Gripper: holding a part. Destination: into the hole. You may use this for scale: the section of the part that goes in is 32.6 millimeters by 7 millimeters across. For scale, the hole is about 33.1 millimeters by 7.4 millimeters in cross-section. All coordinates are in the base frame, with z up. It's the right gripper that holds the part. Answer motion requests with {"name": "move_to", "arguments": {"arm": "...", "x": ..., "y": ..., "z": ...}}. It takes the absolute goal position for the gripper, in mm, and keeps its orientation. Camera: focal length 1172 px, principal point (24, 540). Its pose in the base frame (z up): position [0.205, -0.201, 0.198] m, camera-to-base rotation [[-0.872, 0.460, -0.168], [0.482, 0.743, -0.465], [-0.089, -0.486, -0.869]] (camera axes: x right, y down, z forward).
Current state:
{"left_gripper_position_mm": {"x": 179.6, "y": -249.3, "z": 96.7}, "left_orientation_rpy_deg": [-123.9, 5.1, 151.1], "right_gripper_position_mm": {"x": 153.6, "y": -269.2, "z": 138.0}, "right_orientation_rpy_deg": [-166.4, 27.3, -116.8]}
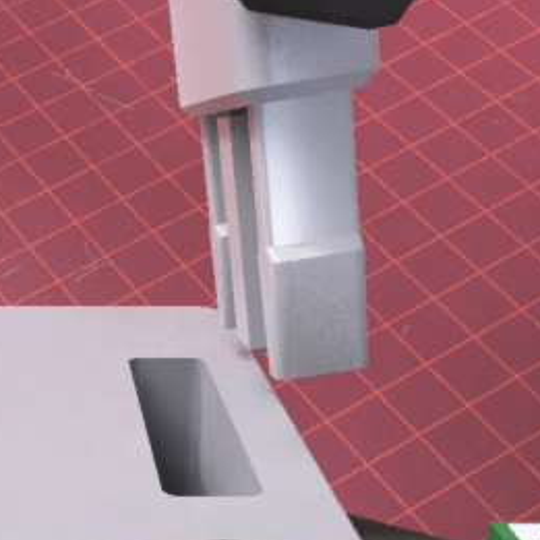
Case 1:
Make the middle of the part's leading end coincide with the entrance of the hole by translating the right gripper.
{"name": "move_to", "arguments": {"arm": "right", "x": 164.8, "y": -267.4, "z": 137.8}}

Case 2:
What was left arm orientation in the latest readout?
[-123.9, 5.1, 151.1]

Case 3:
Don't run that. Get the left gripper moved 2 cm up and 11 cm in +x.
{"name": "move_to", "arguments": {"arm": "left", "x": 289.6, "y": -249.3, "z": 116.7}}
